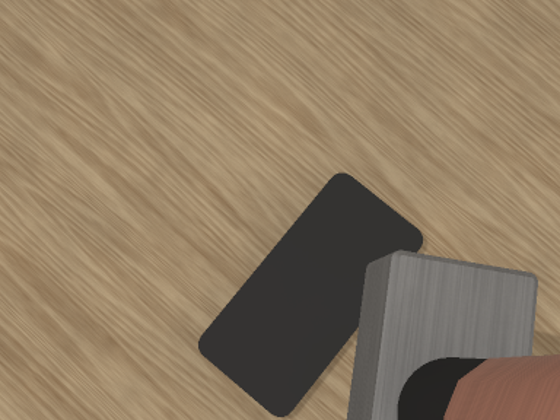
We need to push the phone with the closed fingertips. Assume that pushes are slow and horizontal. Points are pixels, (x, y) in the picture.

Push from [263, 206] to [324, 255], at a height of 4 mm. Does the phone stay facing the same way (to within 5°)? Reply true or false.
false
